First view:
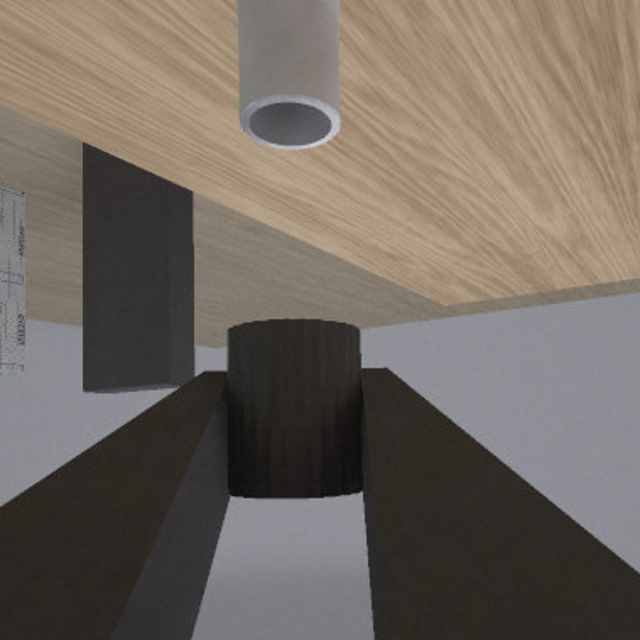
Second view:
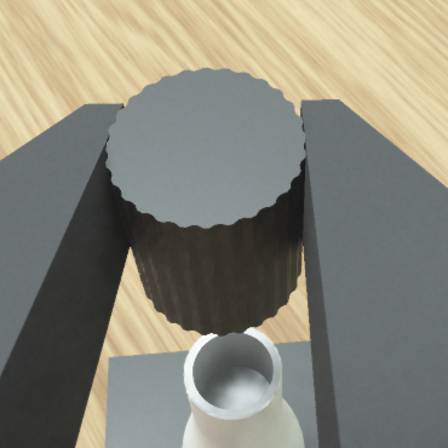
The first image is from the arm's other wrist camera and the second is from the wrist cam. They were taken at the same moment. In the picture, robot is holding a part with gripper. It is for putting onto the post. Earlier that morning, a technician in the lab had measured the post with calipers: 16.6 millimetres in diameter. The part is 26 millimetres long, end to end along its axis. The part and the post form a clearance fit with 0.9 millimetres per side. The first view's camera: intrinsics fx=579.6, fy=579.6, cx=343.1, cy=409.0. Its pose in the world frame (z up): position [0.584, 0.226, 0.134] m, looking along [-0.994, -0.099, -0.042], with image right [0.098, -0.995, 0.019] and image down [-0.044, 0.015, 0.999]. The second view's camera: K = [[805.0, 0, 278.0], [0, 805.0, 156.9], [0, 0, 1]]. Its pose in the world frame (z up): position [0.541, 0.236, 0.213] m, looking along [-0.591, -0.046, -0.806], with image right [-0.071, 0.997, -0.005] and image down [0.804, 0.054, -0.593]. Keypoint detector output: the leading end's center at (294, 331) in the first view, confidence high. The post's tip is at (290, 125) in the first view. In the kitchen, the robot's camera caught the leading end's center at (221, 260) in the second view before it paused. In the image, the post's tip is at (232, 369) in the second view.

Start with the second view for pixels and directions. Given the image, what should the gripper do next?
Move the part 2.0 mm closer to the camera. Then push it straight on.
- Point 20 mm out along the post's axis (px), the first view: (292, 245)
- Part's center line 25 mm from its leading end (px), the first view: (296, 483)
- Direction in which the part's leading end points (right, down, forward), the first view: [-0.02, -1.00, 0.04]
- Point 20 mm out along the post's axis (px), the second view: (226, 318)
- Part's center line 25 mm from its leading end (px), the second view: (207, 149)
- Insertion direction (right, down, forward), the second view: [0.00, 0.59, 0.81]
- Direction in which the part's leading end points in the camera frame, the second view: [0.00, 0.59, 0.81]
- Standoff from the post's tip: 33.8 mm
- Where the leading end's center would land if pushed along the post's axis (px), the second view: (233, 358)
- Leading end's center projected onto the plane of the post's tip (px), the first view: (291, 132)

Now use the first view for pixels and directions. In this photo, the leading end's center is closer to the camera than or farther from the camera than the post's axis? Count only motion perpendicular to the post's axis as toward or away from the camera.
Farther

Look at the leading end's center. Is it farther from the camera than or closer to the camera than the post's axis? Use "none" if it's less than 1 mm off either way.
Farther

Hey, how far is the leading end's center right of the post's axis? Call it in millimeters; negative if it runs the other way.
+0.1

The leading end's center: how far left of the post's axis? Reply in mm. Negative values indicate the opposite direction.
-0.1
